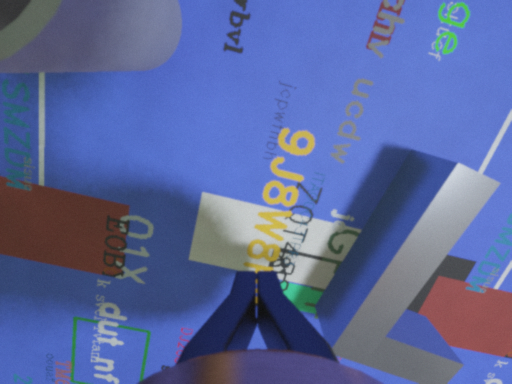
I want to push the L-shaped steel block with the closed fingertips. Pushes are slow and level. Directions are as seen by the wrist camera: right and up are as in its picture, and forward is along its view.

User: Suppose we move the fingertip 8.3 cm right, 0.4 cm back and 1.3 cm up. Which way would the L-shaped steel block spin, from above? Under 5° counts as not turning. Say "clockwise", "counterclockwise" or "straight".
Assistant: clockwise

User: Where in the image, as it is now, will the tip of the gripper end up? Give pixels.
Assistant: (427, 265)

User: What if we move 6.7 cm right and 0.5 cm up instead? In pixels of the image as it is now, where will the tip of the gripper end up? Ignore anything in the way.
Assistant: (391, 277)

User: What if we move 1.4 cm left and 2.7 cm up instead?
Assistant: (227, 234)

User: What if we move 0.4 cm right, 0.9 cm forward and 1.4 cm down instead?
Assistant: (263, 308)
